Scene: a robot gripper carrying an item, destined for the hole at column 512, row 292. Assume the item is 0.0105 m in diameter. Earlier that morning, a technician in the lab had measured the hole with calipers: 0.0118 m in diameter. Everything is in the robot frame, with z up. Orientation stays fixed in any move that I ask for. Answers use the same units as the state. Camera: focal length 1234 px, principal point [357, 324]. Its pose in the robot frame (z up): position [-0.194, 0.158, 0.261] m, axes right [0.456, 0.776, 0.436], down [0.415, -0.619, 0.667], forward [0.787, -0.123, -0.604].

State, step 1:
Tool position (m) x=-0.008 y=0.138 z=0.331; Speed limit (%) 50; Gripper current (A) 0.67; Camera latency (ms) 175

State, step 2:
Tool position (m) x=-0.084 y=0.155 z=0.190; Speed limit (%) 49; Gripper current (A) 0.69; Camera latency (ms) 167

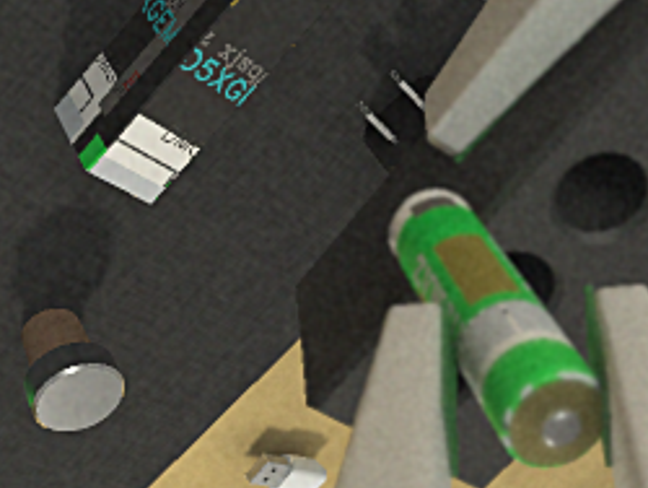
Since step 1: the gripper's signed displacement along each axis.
x=-0.076 y=0.017 z=-0.141
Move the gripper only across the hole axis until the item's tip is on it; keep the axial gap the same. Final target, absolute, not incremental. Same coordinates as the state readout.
x=-0.069 y=0.158 z=0.196
